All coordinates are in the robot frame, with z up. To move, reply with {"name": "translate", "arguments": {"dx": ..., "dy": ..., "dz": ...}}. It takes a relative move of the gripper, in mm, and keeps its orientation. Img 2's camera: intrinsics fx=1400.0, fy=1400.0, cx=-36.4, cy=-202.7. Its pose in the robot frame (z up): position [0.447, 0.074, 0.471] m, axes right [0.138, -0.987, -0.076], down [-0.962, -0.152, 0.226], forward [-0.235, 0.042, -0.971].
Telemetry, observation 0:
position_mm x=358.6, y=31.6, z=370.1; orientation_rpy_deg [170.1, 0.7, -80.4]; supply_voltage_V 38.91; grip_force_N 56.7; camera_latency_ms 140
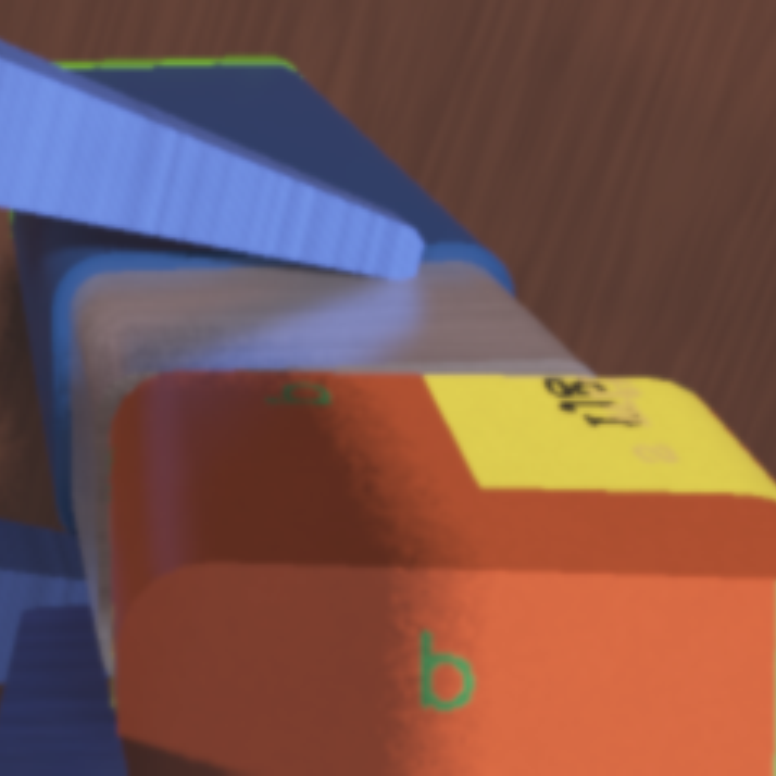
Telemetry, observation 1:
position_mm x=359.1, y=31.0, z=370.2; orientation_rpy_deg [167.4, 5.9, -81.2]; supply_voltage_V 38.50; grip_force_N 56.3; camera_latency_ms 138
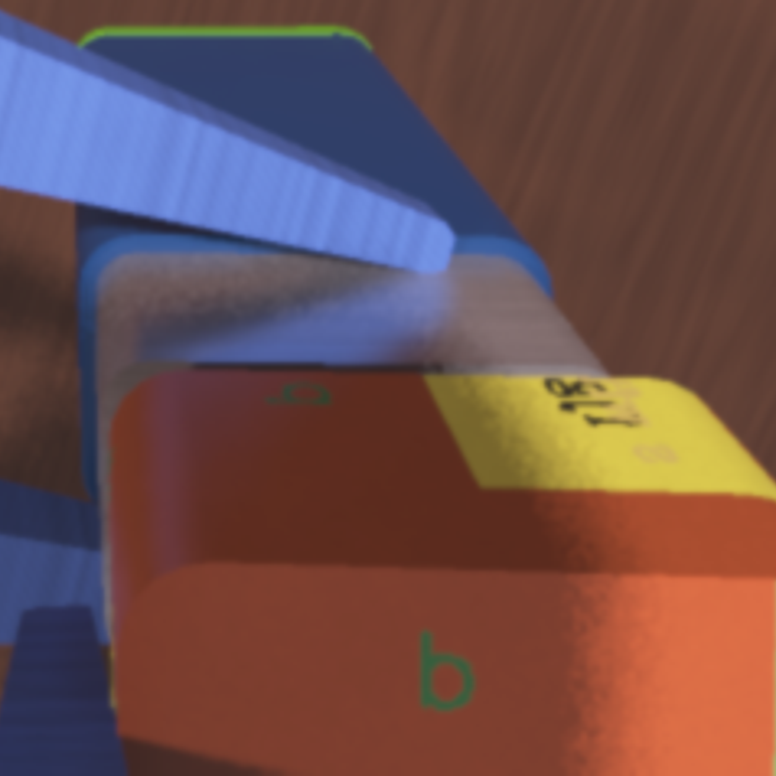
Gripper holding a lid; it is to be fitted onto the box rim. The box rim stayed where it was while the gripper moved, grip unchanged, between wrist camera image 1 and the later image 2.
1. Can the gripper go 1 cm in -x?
{"name": "translate", "arguments": {"dx": -10.0, "dy": 0.0, "dz": 0.0}}
